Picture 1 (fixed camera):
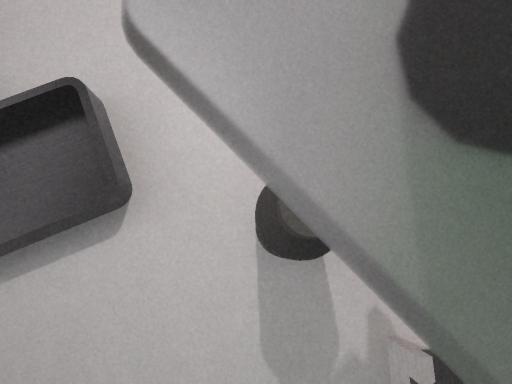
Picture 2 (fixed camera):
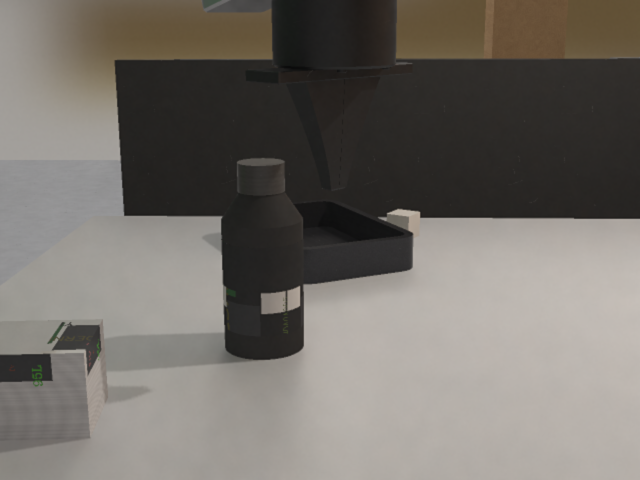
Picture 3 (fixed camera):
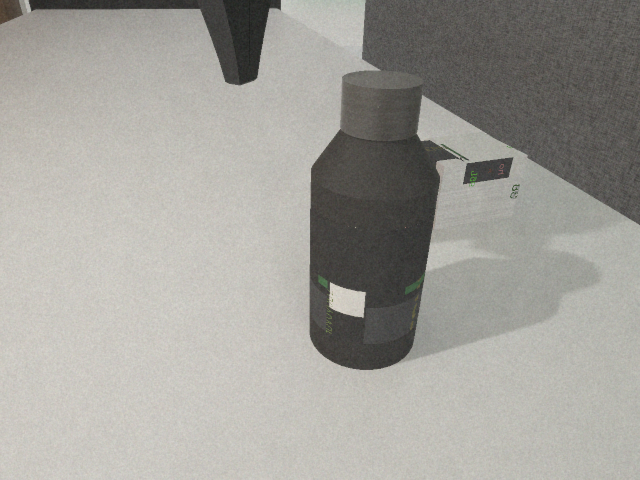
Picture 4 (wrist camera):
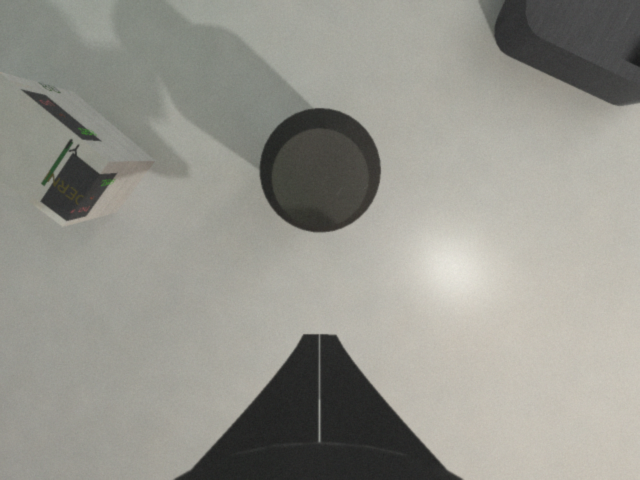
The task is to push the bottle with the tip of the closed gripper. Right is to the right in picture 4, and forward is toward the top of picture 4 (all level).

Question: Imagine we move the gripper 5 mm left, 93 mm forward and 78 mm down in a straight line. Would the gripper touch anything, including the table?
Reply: Yes.
